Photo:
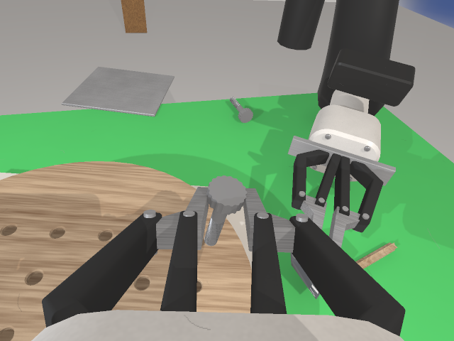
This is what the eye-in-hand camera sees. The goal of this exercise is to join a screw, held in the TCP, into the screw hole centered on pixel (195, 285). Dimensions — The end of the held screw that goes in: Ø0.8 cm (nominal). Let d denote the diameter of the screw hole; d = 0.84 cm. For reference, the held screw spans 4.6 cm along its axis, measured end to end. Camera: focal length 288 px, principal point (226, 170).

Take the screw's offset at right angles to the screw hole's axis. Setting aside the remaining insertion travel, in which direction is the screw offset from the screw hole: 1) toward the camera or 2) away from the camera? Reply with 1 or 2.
2

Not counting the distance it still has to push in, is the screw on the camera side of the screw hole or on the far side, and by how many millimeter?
On the far side, 16 mm.

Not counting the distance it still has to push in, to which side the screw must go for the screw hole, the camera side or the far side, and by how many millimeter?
To the camera side, 16 mm.

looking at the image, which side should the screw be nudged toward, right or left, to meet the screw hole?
left

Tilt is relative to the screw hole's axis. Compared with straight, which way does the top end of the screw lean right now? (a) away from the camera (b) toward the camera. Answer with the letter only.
b

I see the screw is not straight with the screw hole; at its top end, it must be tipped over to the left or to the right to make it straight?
It must be tipped to the left.
